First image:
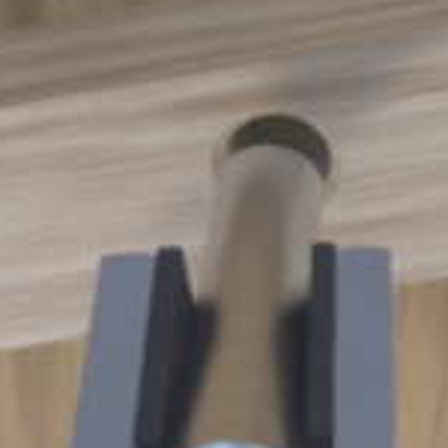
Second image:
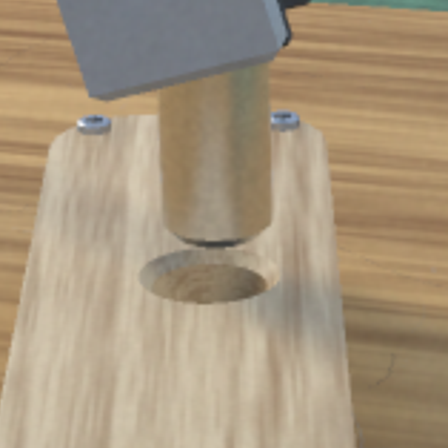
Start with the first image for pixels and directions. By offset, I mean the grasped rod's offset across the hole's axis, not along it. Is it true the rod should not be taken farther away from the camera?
No
